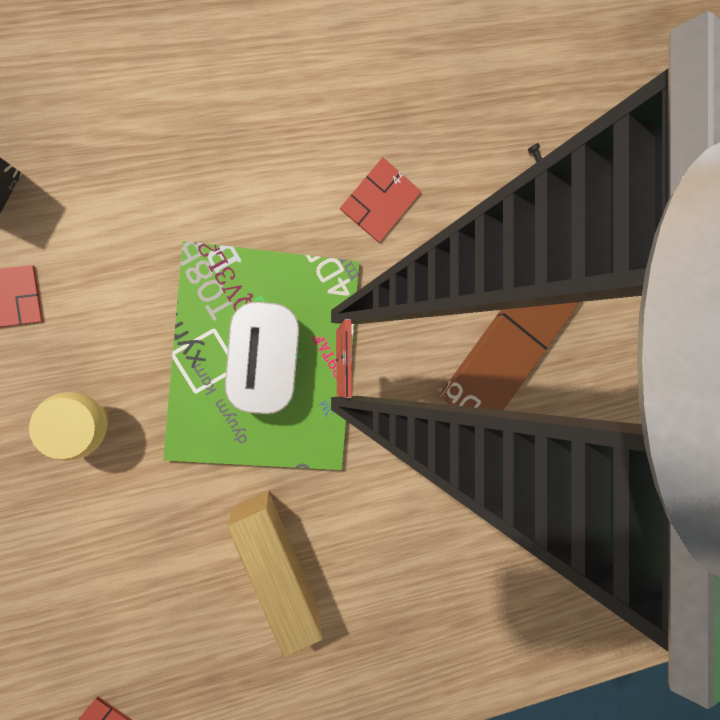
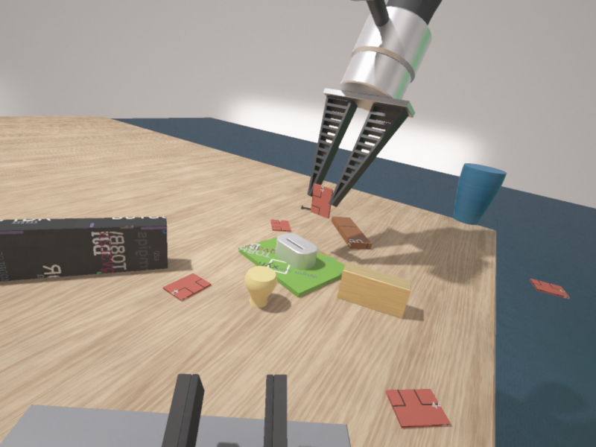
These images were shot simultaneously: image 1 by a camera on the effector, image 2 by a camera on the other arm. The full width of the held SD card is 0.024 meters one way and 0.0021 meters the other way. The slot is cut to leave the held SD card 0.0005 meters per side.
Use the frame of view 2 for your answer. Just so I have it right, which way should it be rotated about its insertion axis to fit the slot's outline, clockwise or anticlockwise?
Clockwise
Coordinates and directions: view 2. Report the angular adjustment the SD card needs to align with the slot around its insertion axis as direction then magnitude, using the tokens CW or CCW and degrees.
CW 5
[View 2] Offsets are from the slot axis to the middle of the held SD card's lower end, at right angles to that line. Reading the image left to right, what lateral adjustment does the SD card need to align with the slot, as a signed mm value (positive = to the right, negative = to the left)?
-20.8 mm
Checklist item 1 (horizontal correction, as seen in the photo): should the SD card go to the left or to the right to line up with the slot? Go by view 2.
Left
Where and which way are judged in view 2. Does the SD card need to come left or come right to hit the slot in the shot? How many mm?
Left, 20.8 mm
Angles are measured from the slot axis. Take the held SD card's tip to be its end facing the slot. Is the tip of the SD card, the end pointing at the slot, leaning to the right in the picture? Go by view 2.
Yes
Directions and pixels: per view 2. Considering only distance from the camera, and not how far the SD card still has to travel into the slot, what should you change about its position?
Move it closer to the camera
